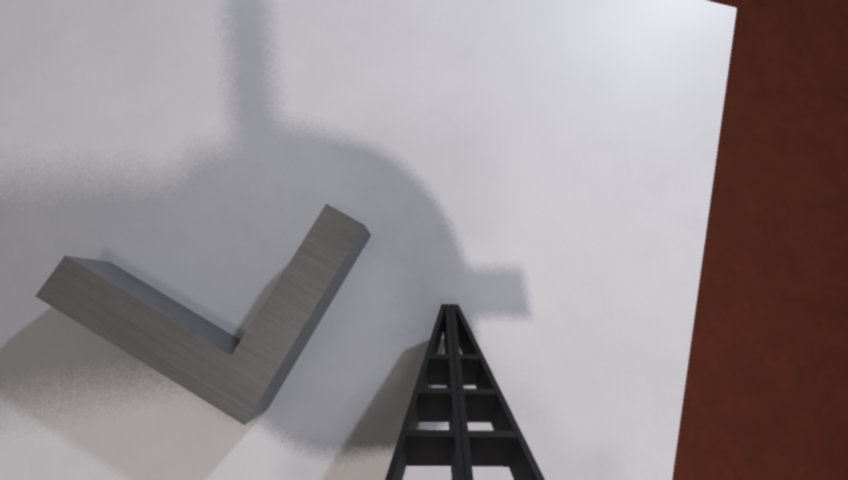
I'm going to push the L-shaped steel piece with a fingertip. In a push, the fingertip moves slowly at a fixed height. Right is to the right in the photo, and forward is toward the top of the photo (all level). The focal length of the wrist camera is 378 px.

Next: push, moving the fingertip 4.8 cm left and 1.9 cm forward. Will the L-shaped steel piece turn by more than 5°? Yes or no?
Yes
